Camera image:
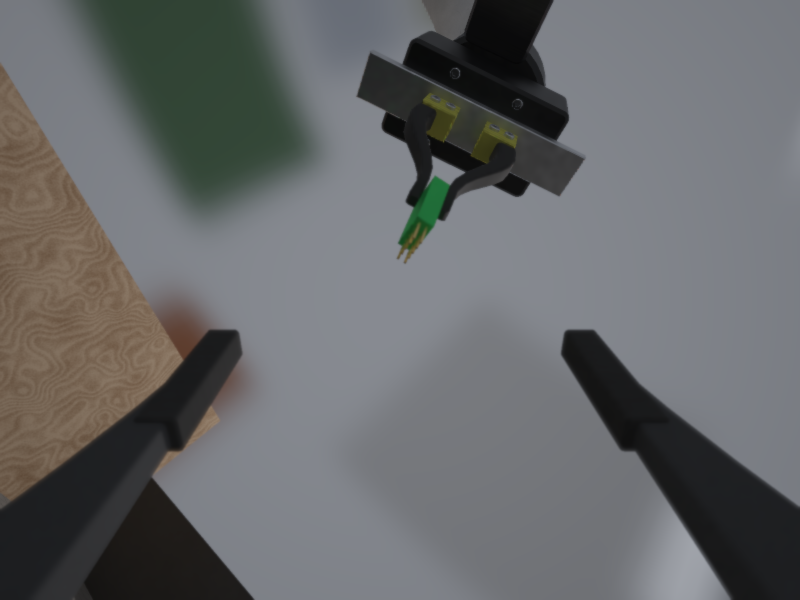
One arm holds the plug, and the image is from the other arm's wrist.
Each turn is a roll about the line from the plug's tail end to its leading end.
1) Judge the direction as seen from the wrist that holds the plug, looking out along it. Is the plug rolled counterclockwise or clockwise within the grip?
Counterclockwise
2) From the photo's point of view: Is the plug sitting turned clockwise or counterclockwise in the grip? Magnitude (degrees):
Clockwise, 9 degrees
